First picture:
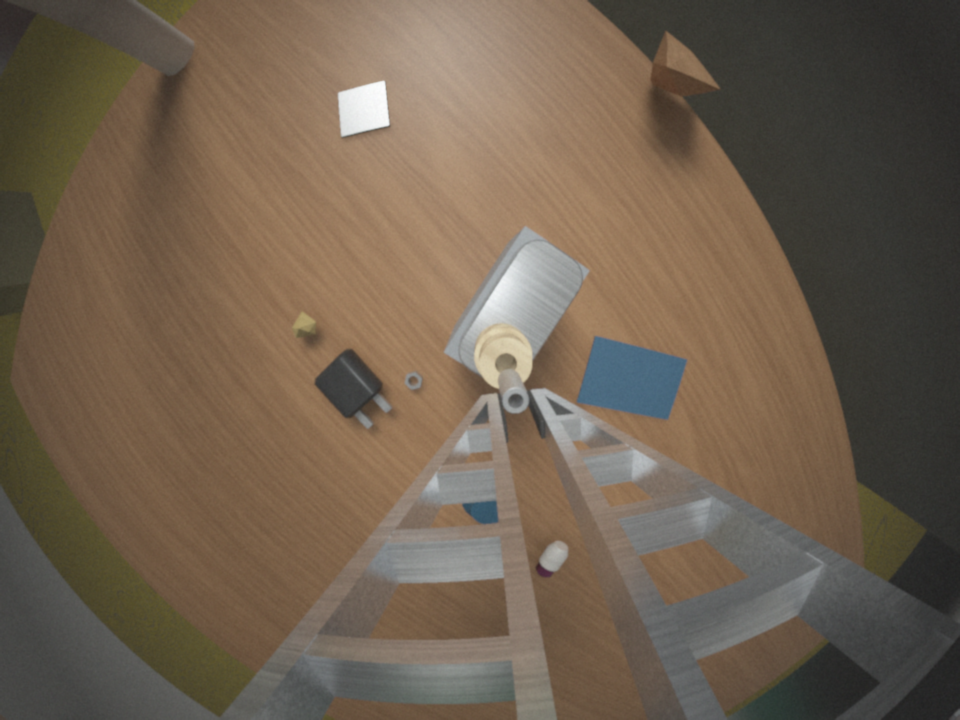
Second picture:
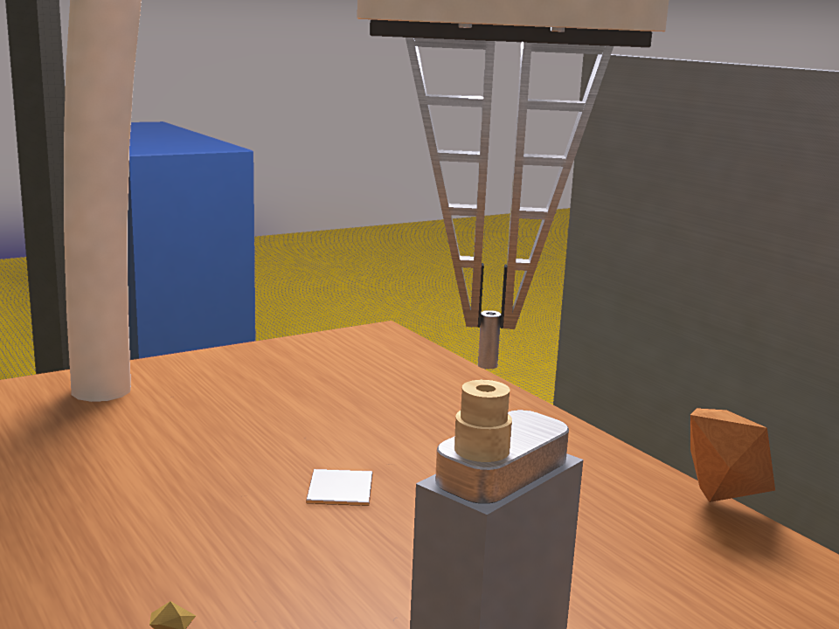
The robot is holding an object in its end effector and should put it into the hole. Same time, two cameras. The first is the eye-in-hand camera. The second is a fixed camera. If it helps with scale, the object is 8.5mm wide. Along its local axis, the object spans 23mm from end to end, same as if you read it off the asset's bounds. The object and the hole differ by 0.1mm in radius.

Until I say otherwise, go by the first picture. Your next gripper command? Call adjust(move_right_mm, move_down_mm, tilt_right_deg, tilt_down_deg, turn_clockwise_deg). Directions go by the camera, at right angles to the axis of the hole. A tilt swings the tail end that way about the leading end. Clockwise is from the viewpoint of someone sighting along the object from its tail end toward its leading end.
adjust(-0.3, -3.4, 0, 0, 0)
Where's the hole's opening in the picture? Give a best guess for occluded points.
(506, 363)
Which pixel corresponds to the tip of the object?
(509, 380)
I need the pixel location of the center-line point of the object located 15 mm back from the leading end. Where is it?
(513, 392)
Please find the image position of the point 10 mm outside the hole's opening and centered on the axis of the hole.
(508, 370)
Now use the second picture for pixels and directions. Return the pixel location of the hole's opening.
(485, 388)
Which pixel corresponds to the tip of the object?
(487, 365)
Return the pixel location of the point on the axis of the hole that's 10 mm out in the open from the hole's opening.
(487, 366)
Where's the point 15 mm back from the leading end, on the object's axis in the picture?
(489, 332)
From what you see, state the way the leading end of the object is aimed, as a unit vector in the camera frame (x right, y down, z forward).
[-0.04, 0.96, 0.29]
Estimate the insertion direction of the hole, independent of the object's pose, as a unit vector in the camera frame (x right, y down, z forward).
[-0.04, 0.96, 0.29]
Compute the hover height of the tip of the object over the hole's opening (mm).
12
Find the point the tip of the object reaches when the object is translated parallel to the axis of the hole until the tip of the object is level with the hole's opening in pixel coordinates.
(486, 391)
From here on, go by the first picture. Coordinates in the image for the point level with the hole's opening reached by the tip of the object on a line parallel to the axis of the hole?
(506, 372)
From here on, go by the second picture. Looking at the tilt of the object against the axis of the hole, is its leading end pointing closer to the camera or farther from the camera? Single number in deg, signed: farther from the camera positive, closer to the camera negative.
0
